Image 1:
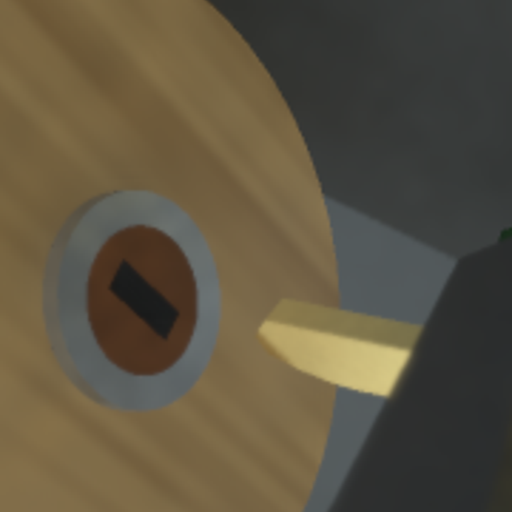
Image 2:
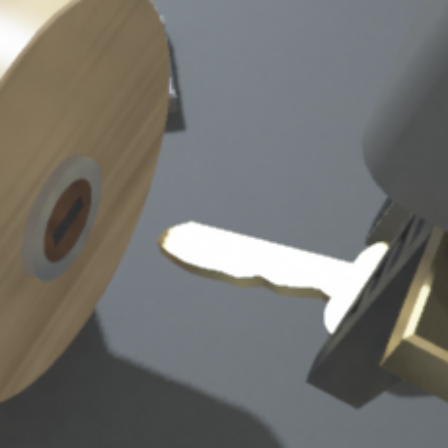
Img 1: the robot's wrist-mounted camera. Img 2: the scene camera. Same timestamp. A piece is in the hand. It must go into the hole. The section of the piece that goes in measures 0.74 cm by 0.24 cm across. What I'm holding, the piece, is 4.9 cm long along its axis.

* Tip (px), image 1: [270, 334]
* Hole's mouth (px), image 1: [144, 300]
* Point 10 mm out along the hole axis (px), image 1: [232, 298]
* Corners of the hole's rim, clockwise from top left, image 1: [122, 258], [179, 312], [165, 341], [107, 288]
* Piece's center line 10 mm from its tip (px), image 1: [358, 353]
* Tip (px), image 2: [162, 241]
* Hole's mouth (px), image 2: [67, 220]
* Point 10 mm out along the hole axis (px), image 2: [126, 244]
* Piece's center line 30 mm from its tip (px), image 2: [347, 290]
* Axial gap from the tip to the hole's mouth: 16.3 mm
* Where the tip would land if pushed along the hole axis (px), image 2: [65, 202]
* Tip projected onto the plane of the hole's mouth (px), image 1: [121, 336]

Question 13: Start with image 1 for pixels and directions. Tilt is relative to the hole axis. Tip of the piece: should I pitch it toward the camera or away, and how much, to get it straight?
Toward, 8°

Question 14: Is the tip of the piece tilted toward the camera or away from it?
away

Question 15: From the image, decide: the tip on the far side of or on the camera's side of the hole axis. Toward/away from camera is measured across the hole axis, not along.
Camera's side

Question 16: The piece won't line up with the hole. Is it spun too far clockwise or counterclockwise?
It's spun 7° too far clockwise.

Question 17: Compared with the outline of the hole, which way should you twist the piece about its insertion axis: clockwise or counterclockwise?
Twist it counterclockwise.

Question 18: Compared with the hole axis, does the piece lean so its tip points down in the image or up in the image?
Up

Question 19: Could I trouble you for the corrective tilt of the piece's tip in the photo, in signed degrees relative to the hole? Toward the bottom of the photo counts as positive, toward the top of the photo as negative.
+9°
